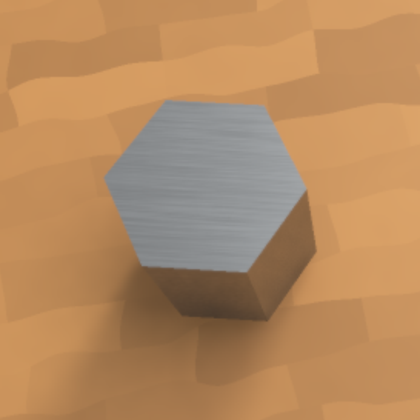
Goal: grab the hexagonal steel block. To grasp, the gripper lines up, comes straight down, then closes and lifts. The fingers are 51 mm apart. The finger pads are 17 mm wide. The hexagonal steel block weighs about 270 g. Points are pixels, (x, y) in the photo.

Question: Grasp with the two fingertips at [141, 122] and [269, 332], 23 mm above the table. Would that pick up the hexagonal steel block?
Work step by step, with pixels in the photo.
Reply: Way in: clear.
The fingers overlap it by 18 mm from their tips.
Width at the pads: 36 mm
Once gripped, the pads press on it head-on.
Weight: about 270 g
Center of mass: [220, 218], 3 mm horizontally from the middle of where it's gripped
The pads can hold that.
Answer: Yes
